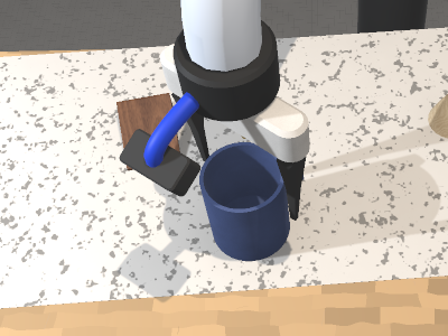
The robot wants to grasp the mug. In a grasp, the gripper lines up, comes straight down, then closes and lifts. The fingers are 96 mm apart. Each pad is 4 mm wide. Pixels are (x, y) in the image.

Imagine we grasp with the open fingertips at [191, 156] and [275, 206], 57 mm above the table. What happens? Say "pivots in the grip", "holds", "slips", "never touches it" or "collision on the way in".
collision on the way in
